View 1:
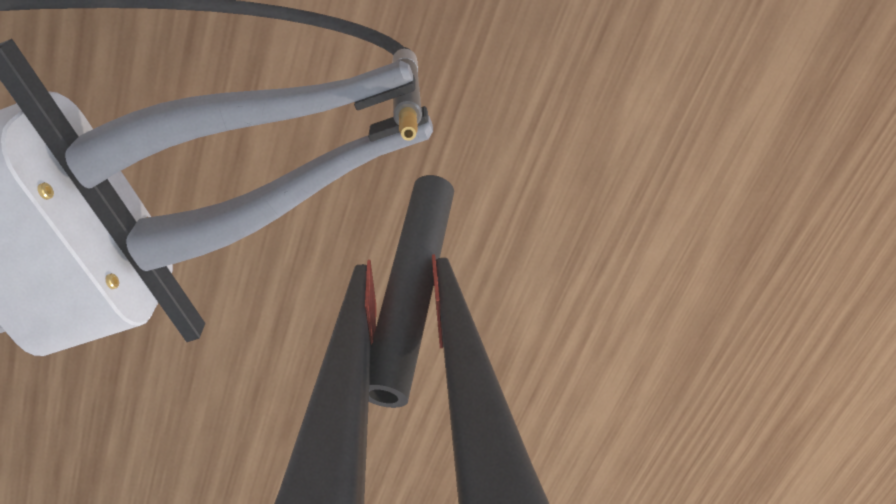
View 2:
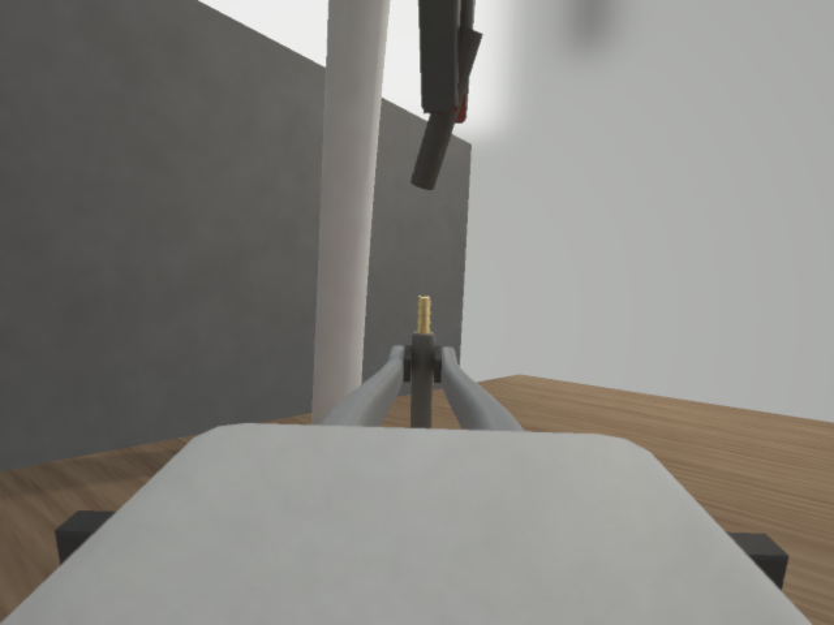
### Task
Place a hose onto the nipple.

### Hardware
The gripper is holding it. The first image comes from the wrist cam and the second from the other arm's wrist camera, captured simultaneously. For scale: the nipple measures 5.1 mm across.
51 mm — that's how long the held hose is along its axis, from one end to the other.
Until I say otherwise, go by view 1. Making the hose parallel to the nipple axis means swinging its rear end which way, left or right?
Right

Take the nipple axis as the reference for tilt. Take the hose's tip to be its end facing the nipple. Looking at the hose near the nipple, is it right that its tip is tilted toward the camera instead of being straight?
Yes

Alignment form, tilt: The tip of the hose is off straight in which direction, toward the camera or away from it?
The tip is off straight by 22° toward the camera.

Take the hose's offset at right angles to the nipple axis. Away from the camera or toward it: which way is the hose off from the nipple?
toward

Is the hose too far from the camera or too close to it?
Too close to the camera, by 3 mm.
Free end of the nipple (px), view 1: (408, 133)
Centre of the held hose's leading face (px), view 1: (434, 188)
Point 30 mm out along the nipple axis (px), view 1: (411, 183)
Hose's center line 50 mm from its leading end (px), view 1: (384, 393)
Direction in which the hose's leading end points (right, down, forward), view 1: [0.17, -0.79, 0.59]
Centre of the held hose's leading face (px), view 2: (422, 185)
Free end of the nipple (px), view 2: (424, 296)
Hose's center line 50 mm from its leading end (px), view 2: (469, 31)
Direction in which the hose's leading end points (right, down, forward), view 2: [-0.29, 0.83, 0.49]
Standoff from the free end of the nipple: 40 mm
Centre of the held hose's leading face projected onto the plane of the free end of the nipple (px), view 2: (419, 294)
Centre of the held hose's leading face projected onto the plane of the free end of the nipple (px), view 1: (426, 120)

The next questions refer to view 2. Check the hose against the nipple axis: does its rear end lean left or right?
Right

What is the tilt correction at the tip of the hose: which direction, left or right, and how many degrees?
Right, 16°
